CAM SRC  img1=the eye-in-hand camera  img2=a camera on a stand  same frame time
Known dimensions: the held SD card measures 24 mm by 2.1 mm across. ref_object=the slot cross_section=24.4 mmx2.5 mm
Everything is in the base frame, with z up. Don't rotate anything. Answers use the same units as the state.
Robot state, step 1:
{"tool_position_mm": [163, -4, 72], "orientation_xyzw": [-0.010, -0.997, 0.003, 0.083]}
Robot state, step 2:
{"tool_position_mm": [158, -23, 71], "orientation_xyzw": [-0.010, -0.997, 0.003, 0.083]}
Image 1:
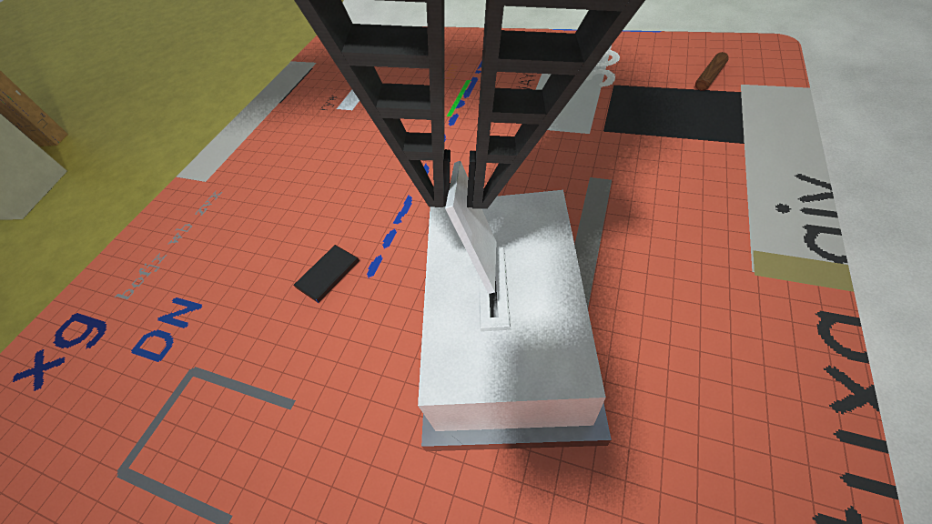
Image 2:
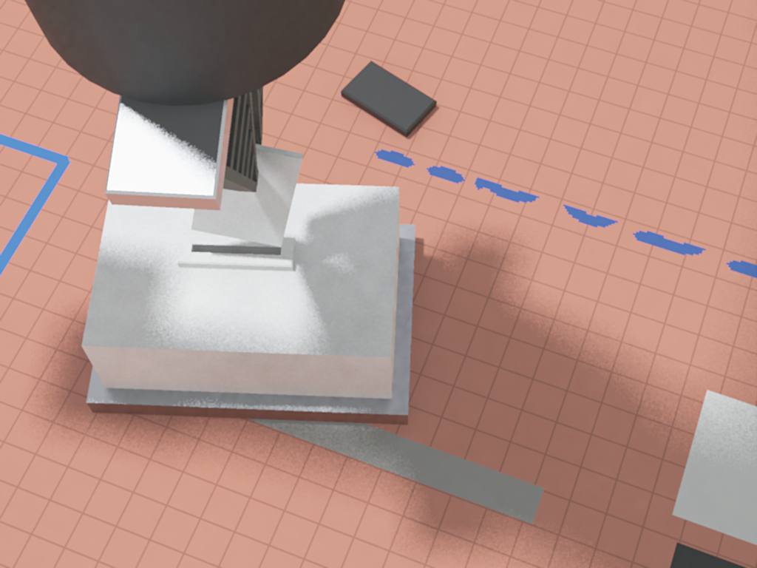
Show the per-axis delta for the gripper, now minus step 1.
[-5, -19, -1]
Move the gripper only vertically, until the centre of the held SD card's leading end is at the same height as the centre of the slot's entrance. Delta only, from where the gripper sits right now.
[0, 0, -8]
